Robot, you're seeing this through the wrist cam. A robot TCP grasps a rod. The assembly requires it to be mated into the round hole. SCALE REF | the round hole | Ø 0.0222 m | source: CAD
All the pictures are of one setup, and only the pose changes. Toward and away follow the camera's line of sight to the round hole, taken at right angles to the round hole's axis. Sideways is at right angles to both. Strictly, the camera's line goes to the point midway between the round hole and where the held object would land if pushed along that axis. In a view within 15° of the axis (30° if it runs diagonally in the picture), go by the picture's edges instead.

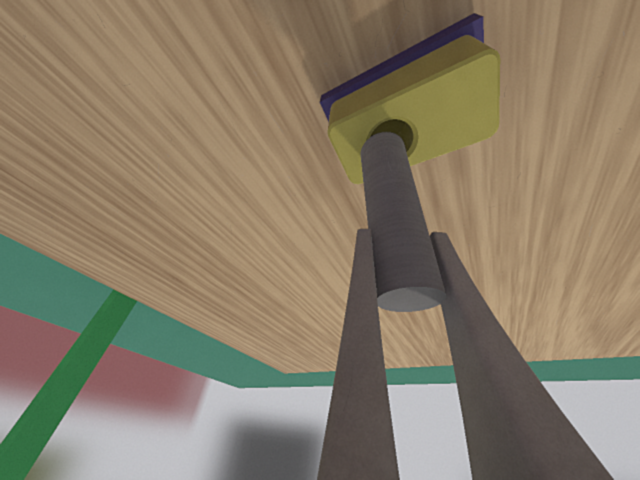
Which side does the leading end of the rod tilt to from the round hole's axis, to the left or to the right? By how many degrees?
0 degrees
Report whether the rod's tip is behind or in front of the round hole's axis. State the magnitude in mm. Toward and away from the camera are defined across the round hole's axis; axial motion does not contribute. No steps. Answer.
behind, 1.1 mm

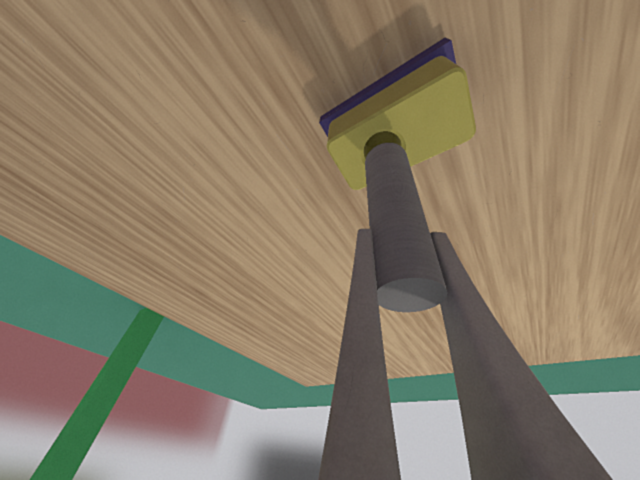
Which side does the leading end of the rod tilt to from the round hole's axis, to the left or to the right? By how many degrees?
right, 1 degree
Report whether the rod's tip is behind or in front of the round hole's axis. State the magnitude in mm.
in front, 2.5 mm

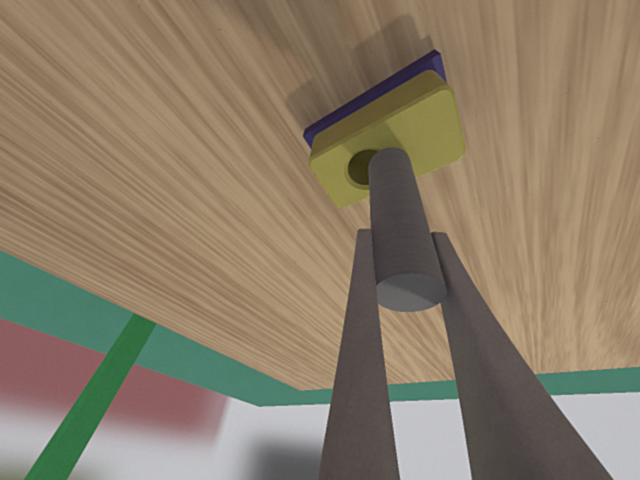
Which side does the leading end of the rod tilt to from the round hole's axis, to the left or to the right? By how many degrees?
right, 2 degrees

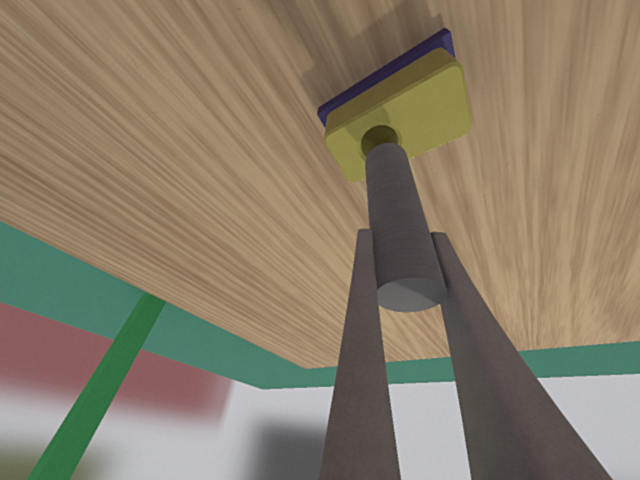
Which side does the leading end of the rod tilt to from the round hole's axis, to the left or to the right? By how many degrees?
0 degrees
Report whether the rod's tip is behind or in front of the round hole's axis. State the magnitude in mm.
in front, 1.0 mm

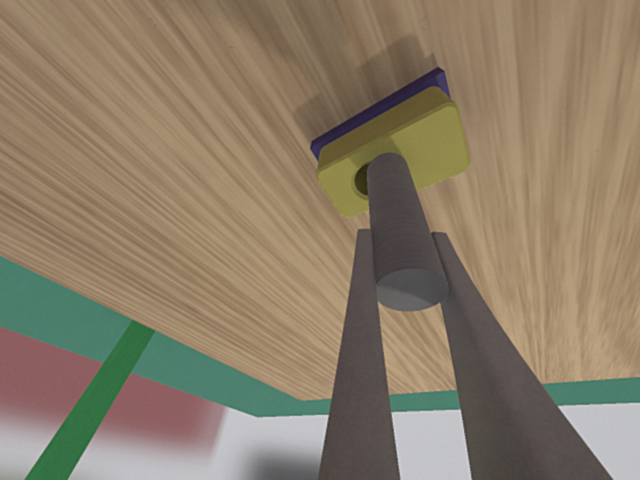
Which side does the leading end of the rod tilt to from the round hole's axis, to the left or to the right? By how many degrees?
right, 1 degree
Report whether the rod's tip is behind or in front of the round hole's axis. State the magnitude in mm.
in front, 4.3 mm

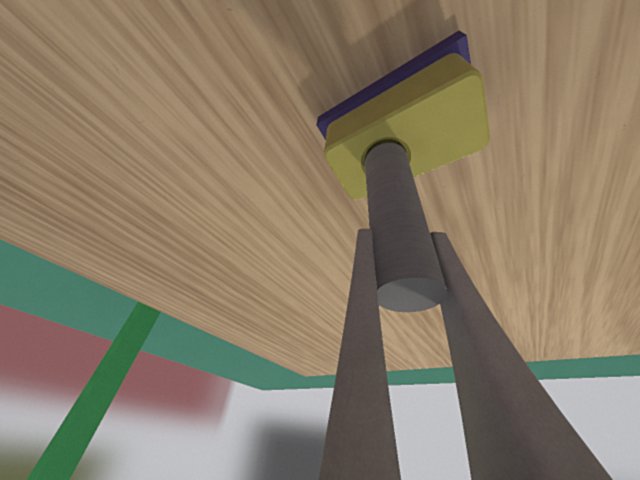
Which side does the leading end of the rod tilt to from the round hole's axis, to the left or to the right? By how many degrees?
0 degrees
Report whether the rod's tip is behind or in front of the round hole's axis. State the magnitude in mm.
0.0 mm

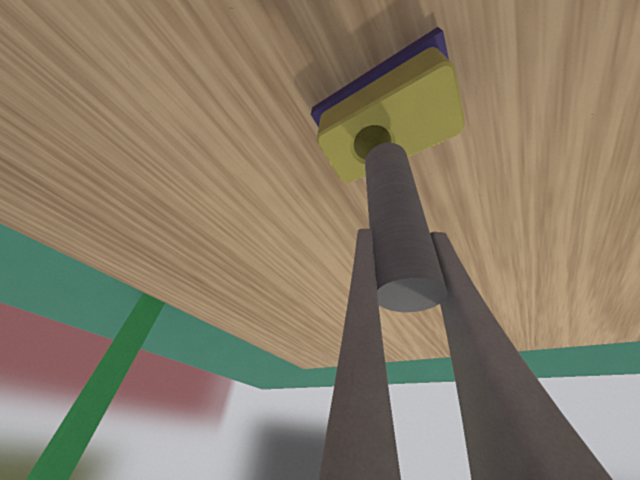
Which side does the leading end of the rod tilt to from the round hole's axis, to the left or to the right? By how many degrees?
0 degrees

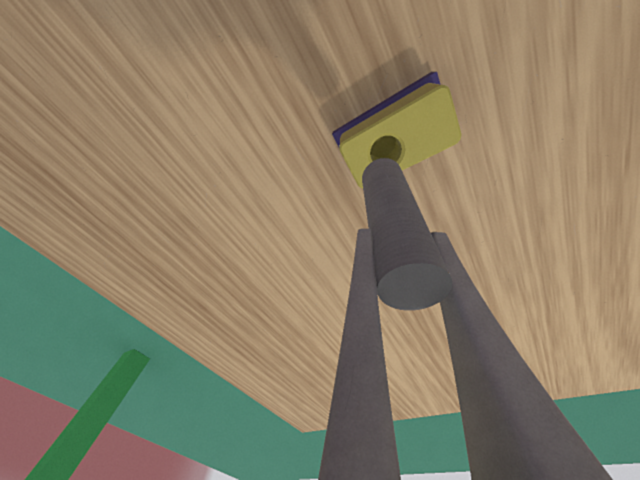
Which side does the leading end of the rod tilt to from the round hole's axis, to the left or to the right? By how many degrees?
right, 2 degrees
